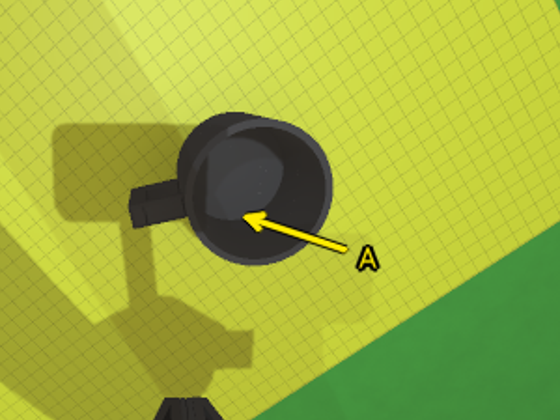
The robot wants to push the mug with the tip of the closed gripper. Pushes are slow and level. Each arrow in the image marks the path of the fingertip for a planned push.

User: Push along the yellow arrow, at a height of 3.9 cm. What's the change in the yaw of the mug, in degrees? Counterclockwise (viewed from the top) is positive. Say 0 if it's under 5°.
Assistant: -26
